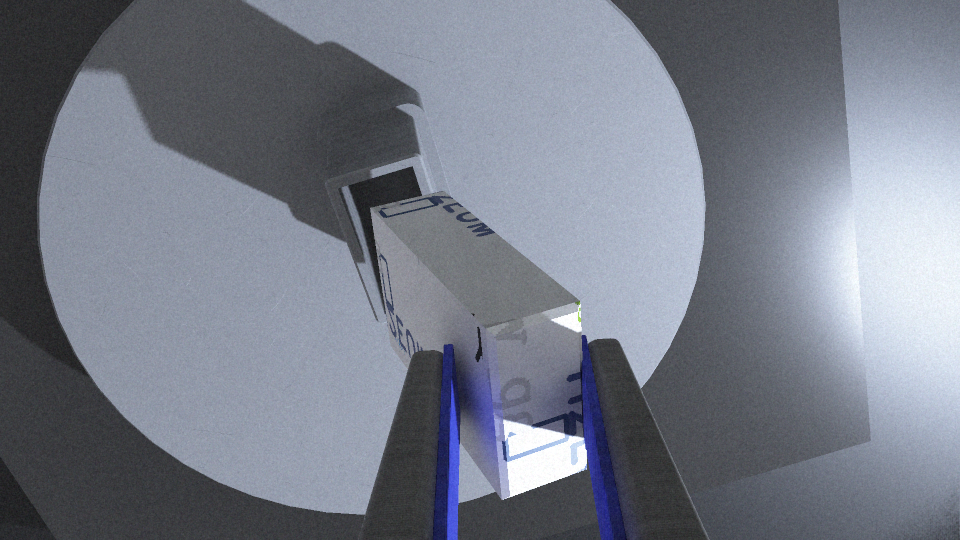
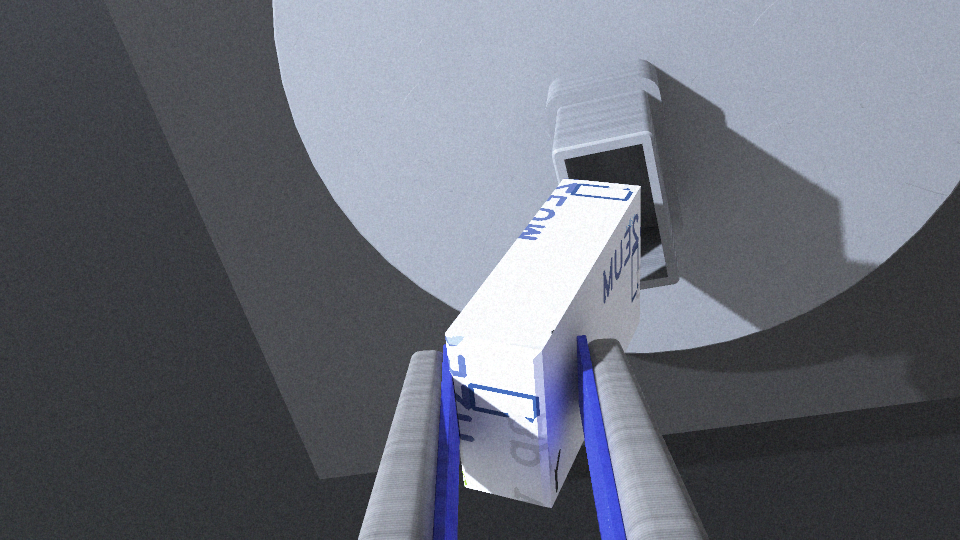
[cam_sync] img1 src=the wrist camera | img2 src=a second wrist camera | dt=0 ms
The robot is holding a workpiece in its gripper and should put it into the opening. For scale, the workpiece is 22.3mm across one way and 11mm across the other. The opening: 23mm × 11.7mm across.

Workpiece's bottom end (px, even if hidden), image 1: (414, 268)
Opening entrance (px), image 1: (398, 243)
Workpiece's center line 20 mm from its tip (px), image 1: (467, 325)
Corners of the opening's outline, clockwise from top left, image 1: (337, 188), (412, 166), (454, 293), (384, 314)
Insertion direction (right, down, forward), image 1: [-0.12, -0.45, 0.88]
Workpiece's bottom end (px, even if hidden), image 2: (604, 249)
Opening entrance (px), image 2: (617, 219)
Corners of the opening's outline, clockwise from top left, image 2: (564, 159), (642, 143), (668, 276), (594, 289)
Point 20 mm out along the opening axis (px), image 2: (619, 285)
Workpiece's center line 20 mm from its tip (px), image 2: (559, 324)
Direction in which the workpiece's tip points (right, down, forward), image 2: [0.39, -0.50, 0.77]
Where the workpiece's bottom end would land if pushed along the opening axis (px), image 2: (604, 220)
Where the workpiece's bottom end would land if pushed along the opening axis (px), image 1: (411, 241)
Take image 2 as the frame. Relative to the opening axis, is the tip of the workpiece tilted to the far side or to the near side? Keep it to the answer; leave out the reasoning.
Near side
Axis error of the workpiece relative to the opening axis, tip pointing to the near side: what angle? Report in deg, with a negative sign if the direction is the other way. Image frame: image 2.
+2
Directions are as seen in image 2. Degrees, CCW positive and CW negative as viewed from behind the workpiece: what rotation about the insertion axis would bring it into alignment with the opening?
11°
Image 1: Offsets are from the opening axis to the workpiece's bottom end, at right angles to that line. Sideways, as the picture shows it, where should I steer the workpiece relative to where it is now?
Further left
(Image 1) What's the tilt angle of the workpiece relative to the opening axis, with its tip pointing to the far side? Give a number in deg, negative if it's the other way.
+2
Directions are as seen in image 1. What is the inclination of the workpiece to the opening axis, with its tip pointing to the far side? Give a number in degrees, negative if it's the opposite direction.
+2
